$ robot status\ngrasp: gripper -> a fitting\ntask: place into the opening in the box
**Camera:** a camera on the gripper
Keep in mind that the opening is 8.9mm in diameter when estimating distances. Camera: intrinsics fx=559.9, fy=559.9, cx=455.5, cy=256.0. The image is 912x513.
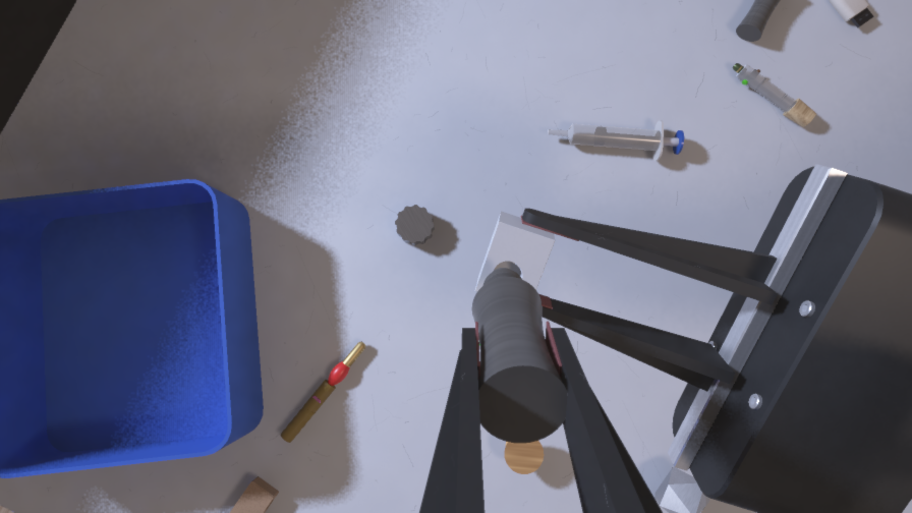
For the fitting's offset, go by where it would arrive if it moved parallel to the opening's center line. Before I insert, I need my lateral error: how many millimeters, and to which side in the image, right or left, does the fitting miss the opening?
1.5 mm, left
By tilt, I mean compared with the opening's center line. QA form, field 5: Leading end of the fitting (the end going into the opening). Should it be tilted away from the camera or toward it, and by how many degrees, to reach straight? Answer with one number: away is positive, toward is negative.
5°
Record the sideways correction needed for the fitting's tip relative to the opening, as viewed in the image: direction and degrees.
Right, 6°
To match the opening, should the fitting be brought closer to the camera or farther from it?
Farther
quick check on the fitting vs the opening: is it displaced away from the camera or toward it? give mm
toward the camera, 1.6 mm
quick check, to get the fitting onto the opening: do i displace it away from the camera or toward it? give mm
away from the camera, 1.6 mm
